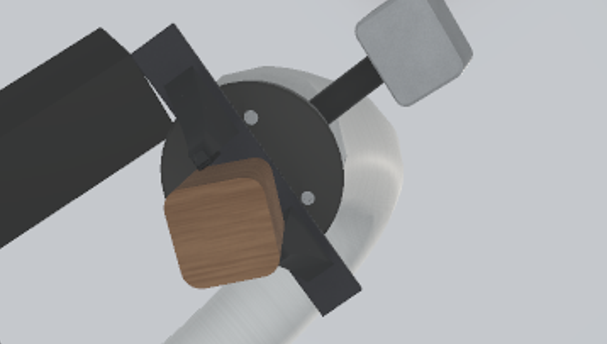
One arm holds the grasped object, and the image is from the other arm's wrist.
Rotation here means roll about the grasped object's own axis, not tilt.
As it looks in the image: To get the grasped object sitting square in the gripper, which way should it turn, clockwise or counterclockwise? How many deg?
counterclockwise, 23°
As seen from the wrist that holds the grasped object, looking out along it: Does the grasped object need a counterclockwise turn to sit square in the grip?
no
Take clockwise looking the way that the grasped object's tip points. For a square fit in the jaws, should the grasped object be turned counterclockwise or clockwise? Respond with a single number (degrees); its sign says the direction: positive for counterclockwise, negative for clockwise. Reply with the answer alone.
-23
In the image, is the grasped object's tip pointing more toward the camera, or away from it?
toward
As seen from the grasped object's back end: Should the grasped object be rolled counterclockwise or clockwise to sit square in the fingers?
clockwise
